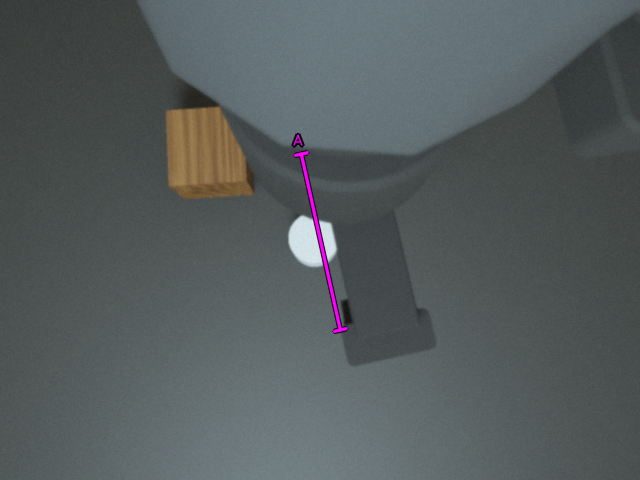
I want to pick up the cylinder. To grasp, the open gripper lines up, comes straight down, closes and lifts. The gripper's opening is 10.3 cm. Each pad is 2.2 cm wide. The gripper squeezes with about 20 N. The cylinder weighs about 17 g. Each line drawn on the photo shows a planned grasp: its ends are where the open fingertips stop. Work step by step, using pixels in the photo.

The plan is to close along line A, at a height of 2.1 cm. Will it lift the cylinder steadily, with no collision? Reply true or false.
Open fingertips: (301, 154) and (340, 329)
Way in: clear.
The fingers overlap it by 1.0 cm from their tips.
Width at the pads: 2.7 cm
Once gripped, the pads press on it head-on.
Weight: about 17 g
Center of mass: (314, 240), 0.4 cm horizontally from the middle of where it's gripped
The pads can hold that.
Answer: true
